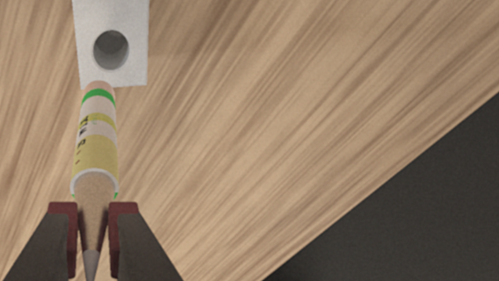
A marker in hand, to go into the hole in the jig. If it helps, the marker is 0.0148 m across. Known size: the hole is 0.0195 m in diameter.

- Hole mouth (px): [111, 51]
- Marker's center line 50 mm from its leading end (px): [96, 153]
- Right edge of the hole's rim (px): [129, 51]
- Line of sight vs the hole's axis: 12.0°
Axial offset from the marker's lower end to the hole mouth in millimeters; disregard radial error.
Hard to tell when looking along the axis: probably 32 to 52 mm. A look from the side would help.
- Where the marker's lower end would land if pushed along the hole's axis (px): [100, 72]
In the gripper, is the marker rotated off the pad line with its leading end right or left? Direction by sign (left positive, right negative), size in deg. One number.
-1.8
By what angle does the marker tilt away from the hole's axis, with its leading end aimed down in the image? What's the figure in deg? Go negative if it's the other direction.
-3.5
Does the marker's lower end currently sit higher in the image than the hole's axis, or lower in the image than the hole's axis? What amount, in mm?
Lower, 11 mm
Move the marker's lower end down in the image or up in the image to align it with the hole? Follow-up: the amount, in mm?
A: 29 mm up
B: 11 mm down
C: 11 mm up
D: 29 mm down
C
